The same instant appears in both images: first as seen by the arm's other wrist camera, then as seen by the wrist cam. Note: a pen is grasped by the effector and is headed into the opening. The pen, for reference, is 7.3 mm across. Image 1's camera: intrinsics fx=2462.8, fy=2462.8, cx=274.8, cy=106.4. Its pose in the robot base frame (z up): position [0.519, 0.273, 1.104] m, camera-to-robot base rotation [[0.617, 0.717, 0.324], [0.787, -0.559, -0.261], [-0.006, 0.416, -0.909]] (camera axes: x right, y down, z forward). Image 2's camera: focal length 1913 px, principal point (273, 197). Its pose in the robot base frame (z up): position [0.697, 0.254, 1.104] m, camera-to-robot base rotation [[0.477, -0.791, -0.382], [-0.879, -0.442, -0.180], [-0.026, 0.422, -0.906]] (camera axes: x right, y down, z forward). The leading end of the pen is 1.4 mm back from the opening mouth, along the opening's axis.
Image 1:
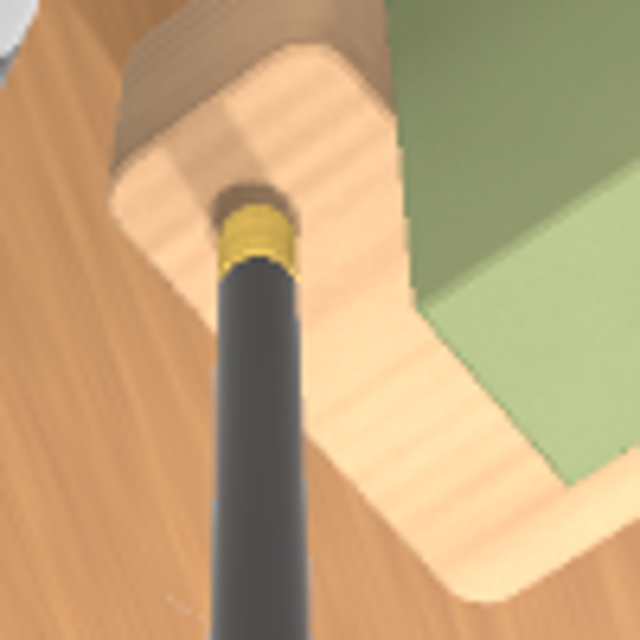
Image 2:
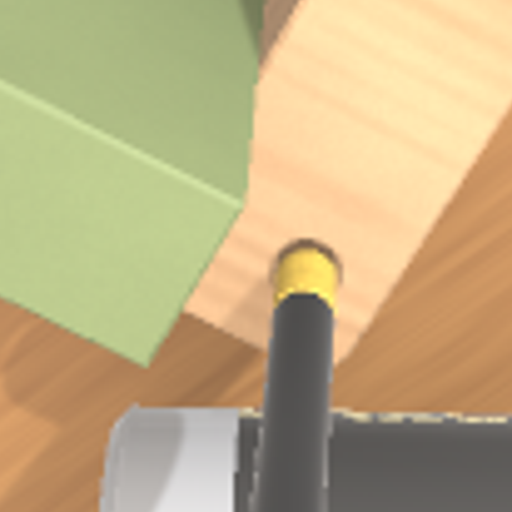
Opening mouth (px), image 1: (252, 224)
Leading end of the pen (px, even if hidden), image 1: (257, 235)
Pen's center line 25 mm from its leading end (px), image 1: (258, 365)
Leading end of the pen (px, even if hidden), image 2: (306, 273)
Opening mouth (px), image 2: (305, 272)
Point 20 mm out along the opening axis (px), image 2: (303, 354)
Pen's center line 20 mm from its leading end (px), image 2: (300, 354)
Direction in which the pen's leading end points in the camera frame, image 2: [0.05, -0.42, 0.91]
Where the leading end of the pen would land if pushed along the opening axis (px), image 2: (307, 268)
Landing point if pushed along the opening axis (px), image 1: (257, 228)
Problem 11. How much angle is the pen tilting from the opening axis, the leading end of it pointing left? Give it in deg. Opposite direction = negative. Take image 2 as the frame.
-1
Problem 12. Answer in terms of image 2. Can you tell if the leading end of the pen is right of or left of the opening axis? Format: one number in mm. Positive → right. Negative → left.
+0.2
